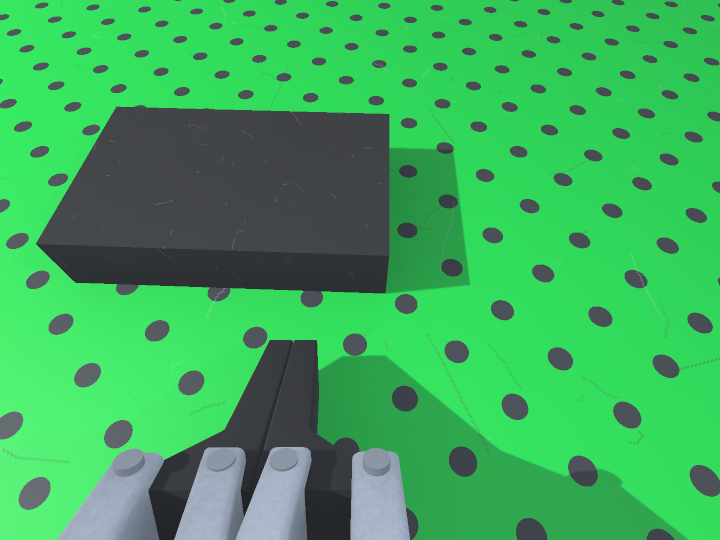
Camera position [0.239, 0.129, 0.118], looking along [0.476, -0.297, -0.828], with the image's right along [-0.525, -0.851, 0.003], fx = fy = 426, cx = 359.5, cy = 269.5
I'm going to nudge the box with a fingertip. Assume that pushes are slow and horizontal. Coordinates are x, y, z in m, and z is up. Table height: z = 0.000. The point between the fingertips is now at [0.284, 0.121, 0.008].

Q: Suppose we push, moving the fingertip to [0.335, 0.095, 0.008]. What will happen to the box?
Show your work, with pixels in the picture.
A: The push goes from [294, 367] to [295, 210].
In the picture, it goes mostly up.
The center of mass is at [241, 193]. Projected to the push's height, it's at [242, 198].
The push's line passes right of the center of mass.
Pushing up, right of the center of mass, turns it counterclockwise.
Answer: It slides, and turns counterclockwise by about 20° (seen from above).

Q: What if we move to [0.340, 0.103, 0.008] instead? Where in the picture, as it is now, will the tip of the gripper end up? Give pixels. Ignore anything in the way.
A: [266, 209]

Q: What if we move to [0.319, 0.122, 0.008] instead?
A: [241, 275]

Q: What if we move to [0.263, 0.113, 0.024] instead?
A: [358, 400]
